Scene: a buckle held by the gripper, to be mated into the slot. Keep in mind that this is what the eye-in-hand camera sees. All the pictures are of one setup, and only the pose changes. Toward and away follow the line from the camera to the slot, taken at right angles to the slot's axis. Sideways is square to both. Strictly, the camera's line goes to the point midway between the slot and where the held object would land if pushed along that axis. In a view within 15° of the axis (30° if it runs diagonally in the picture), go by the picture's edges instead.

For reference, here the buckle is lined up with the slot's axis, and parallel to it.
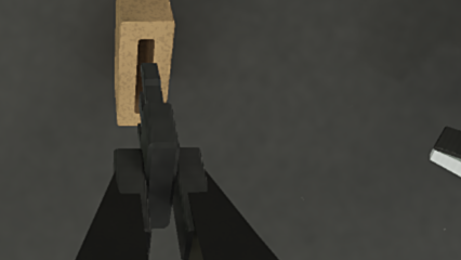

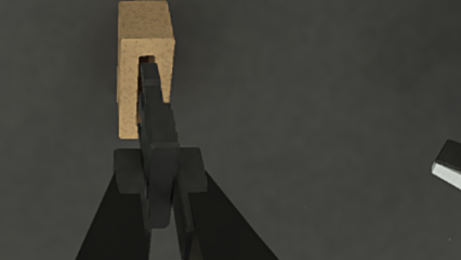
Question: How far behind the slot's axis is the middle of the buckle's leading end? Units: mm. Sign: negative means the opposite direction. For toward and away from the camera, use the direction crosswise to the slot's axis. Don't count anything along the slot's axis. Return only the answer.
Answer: -5.1
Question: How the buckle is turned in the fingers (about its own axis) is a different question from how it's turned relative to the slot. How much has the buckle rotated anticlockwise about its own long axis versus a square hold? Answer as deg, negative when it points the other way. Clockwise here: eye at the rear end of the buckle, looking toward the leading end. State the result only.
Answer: 0
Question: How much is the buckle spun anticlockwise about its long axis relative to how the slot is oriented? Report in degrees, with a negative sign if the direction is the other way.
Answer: -1
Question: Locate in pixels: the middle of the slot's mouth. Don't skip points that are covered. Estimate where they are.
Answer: [144, 93]
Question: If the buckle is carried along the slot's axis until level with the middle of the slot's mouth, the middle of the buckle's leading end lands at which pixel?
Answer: [144, 80]

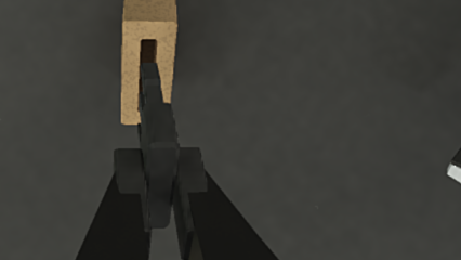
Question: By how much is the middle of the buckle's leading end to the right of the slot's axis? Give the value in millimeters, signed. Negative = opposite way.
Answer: 0.0
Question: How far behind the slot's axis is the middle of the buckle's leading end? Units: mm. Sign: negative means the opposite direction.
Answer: -0.2
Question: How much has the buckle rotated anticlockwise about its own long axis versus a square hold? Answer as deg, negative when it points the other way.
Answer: 0
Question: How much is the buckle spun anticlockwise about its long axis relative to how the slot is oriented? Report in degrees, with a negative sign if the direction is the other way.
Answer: -1
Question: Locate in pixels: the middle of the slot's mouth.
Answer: [146, 78]
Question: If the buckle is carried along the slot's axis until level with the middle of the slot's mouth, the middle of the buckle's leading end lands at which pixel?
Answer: [147, 77]

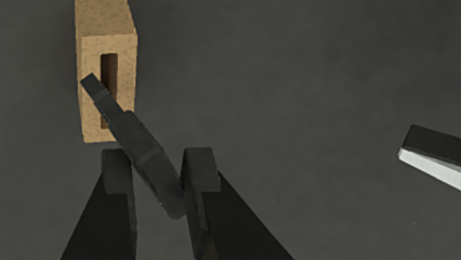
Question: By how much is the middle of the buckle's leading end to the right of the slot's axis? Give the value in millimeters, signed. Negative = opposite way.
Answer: -2.4
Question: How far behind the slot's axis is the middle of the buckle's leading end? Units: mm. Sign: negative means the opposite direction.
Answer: +0.4
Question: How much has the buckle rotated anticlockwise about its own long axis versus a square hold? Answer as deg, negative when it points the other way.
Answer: +26
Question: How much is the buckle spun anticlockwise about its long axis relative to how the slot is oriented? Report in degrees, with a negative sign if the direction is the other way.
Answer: +26
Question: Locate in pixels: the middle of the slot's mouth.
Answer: [108, 93]
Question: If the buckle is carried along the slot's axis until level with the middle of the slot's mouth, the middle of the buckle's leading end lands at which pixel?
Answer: [101, 95]

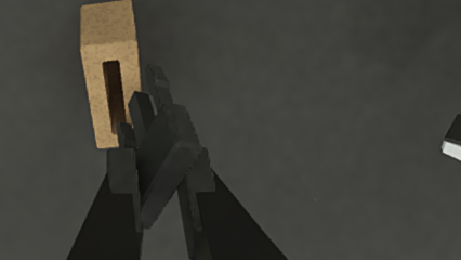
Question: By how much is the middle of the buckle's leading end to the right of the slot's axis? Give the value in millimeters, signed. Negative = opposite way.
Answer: +7.0
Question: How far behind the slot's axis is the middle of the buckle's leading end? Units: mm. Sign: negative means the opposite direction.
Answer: -0.1
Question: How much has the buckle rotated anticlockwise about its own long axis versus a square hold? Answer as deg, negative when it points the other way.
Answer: -21
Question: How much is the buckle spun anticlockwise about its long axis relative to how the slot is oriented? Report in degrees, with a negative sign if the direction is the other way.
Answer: -28
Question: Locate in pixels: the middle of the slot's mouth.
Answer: [115, 99]
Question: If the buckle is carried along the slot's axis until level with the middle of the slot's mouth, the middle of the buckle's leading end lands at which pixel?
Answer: [137, 97]

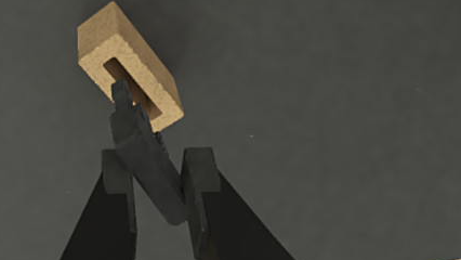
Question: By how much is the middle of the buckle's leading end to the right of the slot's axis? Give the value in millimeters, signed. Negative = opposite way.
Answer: -0.1
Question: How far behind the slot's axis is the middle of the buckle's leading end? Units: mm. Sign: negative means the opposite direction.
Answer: -0.1
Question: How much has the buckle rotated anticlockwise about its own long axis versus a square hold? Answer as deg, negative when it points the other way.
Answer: +32
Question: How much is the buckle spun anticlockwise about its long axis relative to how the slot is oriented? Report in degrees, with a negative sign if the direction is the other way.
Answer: -6
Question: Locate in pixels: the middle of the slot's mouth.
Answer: [133, 90]
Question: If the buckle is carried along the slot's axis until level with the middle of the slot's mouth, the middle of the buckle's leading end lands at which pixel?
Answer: [133, 89]

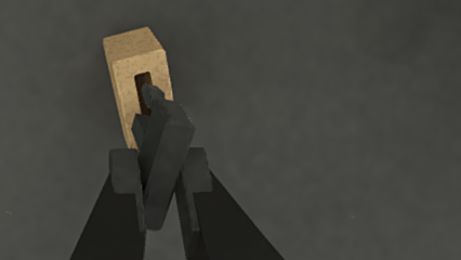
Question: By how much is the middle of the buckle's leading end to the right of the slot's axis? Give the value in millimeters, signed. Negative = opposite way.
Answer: -3.9
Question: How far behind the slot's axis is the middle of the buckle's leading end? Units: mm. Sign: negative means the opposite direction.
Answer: +0.6
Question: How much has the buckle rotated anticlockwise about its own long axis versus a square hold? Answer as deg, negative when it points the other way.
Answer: -14
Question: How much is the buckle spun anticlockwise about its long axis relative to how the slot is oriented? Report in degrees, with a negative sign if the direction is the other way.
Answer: -27
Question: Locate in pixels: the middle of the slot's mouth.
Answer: [149, 114]
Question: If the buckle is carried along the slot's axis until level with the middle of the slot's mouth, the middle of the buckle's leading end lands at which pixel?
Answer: [139, 120]

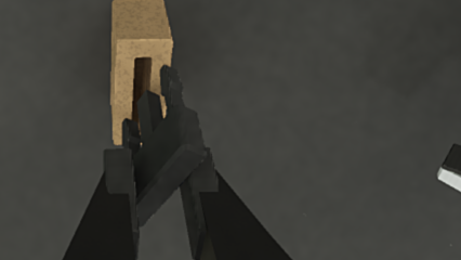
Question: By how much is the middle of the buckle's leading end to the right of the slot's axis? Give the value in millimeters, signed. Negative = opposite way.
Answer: +2.2
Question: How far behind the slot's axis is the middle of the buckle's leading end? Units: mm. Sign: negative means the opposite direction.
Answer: +0.4
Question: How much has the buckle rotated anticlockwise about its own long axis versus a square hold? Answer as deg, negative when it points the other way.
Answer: -29
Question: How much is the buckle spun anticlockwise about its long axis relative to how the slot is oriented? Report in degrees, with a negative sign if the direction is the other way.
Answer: -29
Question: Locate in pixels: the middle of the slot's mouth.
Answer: [140, 97]
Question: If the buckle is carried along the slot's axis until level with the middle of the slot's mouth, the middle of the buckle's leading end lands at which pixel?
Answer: [148, 97]
